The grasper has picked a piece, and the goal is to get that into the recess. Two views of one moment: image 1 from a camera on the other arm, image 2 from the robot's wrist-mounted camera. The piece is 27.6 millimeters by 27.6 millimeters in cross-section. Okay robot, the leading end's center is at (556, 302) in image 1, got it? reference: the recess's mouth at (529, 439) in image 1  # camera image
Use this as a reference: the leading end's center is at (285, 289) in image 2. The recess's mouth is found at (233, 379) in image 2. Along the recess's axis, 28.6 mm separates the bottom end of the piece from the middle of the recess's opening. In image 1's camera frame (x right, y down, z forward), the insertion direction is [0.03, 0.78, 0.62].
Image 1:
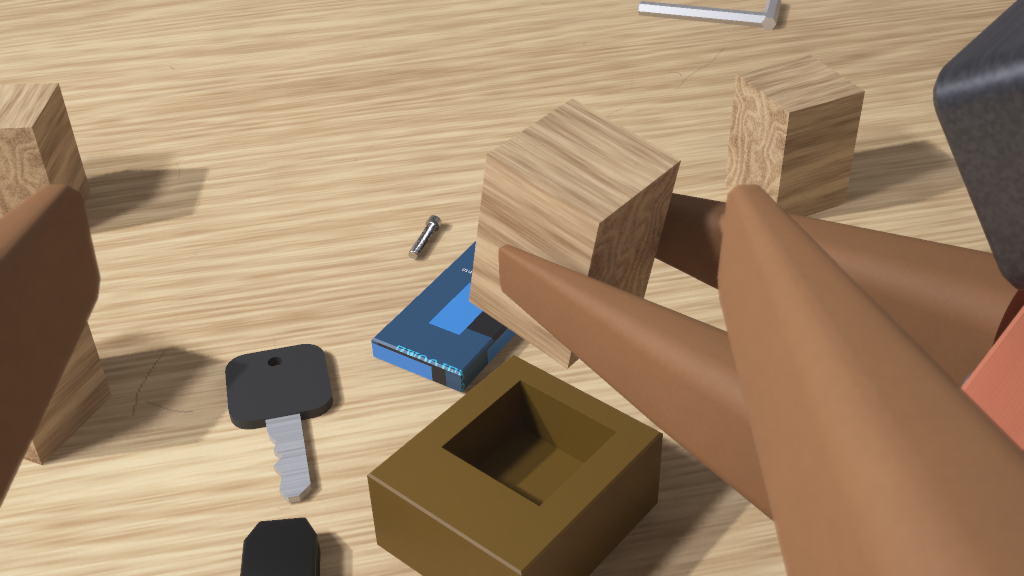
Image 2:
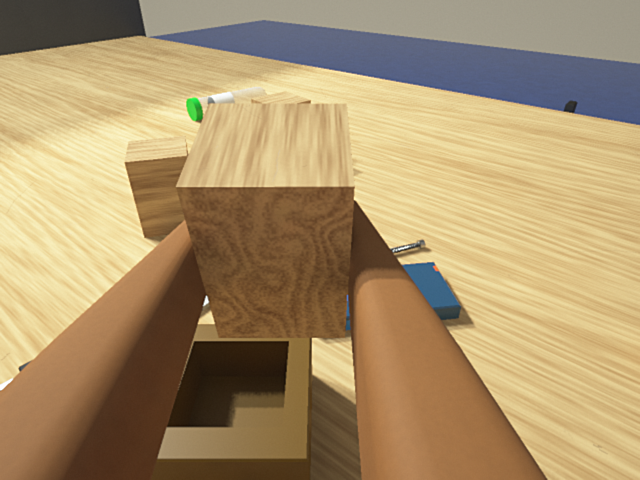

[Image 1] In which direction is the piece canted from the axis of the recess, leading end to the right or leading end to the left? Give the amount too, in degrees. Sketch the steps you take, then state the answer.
Leading end at (556, 302)
30 mm back along its center line: (576, 199)
If it were straight, that would be at (556, 188)
The difference has a component of 20.0 px to the right
At about 4.9 px/mm, that's 20.0 / 4.9 = 4.1 mm
Its top leans asin(4.1 / 30) = 8° that way, so its leading end points to the left
Answer: 8° left
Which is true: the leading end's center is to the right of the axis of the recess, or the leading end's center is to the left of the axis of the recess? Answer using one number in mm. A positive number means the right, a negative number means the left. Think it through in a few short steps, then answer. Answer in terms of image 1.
Leading end at (556, 302), recess at (529, 439)
Gap along the axis ≈ 28.6 mm
Pushed straight in, it lands at (556, 396)
Its miss has a component of 27.8 px to the right
Scale that way ≈ 4.32 px/mm
Offset = 27.8 / 4.32 = 6.4 mm
Answer: 6.4
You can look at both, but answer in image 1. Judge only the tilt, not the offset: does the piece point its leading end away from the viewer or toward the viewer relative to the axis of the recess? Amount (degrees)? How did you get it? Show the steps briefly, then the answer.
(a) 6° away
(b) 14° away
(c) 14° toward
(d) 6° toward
If it were straight, the piece would be seen about 51° from end-on
It's seen about 45° from end-on
Its top leans 51 - 45 = 6° toward the viewer, so its leading end points away from the viewer
Answer: a
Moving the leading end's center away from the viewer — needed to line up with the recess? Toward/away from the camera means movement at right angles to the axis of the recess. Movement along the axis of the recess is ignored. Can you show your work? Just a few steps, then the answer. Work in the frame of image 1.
Image 1: leading end at (556, 302), recess at (529, 439)
Image 2: leading end at (285, 289), recess at (233, 379)
Let g be the gap along the axis, d the offset away from image 1's camera, and s the offset to the right in image 1
s ≈ 6.4 mm
In image 1 it looks 30.0 mm out along the axis: 0.7 g + 0.71 d - 0.01 s = 30.0
In image 2 it looks 15.4 mm across the axis (right is positive): 0.93 d + 0.38 s = 15.4
Solving: g = 28.8 mm, d = 13.9 mm
Answer: no
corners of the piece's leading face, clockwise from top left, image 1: (468, 301), (546, 242), (642, 303), (567, 368)
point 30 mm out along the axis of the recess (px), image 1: (527, 339)
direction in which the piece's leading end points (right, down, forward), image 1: [-0.11, 0.70, 0.70]
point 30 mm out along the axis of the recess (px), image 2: (219, 295)
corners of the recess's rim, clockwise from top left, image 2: (193, 340), (289, 340), (282, 427), (165, 427)
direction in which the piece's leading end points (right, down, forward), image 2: [0.00, 0.72, 0.69]
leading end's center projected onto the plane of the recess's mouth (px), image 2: (289, 368)
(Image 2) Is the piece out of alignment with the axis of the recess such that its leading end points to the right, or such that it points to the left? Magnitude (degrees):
2° right
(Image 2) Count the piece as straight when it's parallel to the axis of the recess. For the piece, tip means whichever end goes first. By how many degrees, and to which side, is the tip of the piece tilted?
2° to the right
